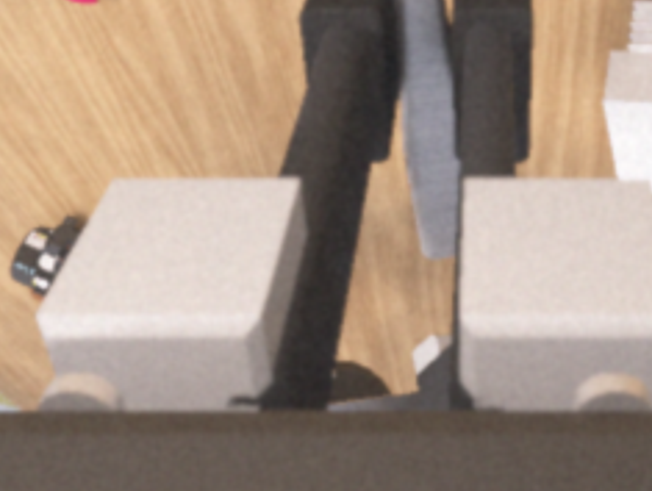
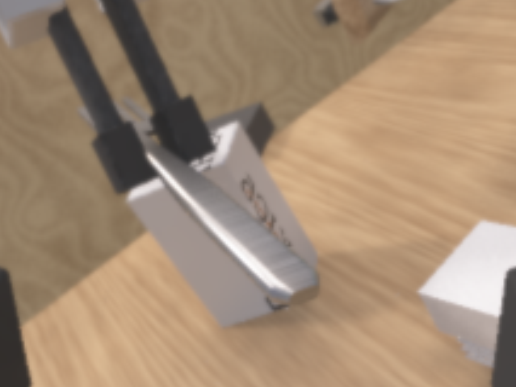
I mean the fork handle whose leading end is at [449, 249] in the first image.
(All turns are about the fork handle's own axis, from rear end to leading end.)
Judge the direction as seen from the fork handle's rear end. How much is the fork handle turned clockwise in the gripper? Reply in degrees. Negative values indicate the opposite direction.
-10
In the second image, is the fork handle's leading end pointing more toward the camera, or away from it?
Toward
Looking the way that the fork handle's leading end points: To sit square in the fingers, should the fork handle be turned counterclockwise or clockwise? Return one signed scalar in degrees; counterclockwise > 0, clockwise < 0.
-10
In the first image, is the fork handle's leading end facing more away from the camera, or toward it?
Away
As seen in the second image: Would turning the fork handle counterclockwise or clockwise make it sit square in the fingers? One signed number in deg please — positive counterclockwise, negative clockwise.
10
